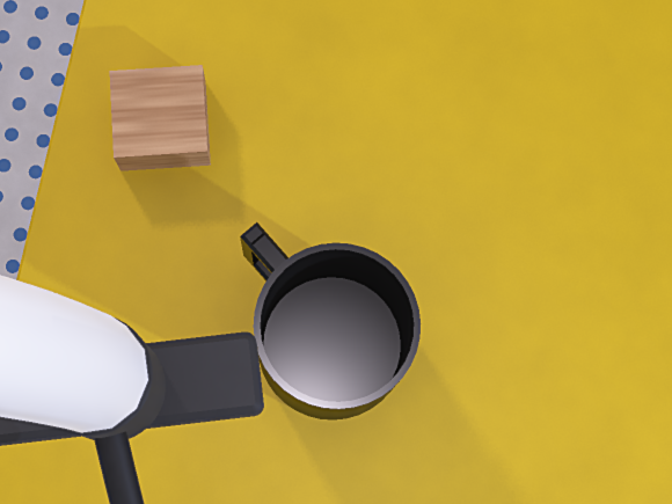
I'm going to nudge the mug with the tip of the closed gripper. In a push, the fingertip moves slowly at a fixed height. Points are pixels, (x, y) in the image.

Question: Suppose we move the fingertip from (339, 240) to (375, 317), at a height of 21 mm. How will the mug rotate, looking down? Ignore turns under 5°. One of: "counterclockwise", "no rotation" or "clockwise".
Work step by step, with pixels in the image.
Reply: In the image, it goes mostly down.
The center of mass is at (326, 329).
The push's line passes right of the center of mass.
Pushing down, right of the center of mass, turns it clockwise.
Answer: clockwise
